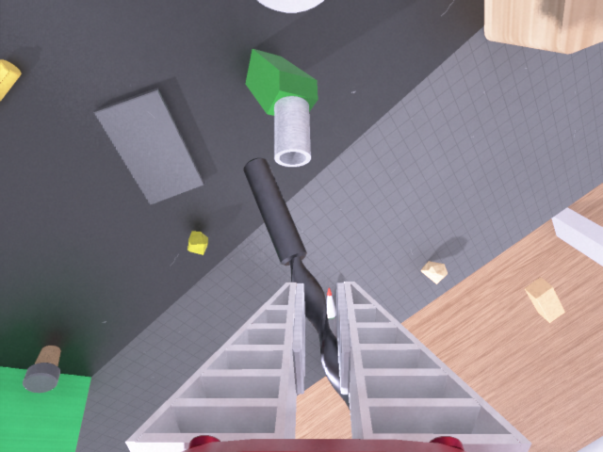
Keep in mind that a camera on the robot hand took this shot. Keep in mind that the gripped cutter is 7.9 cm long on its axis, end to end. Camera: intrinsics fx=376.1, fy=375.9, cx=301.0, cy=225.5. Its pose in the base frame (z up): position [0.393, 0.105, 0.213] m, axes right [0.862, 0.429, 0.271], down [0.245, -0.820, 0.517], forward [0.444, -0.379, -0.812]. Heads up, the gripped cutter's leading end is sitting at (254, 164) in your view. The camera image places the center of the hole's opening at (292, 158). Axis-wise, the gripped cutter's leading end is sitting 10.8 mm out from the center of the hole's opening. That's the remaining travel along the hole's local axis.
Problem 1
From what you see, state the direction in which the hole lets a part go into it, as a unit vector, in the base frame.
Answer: [-0.12, 0.65, -0.75]
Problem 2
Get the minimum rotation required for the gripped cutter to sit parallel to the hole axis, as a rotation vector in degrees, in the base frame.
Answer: [11, -12, -13]
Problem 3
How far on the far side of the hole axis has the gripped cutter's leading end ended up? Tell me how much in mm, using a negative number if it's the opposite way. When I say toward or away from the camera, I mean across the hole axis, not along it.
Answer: -16.1
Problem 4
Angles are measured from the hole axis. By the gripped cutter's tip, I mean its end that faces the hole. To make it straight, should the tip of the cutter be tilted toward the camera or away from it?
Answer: The tip should be tilted 2° toward the camera.
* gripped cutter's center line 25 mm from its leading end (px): (282, 230)
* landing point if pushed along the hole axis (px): (255, 135)
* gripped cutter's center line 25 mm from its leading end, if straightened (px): (253, 236)
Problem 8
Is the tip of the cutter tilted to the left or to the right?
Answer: The tip is tilted to the left.
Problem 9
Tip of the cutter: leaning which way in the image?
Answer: Left
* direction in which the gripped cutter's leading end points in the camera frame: [-0.38, -0.88, 0.30]
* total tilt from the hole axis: 21°
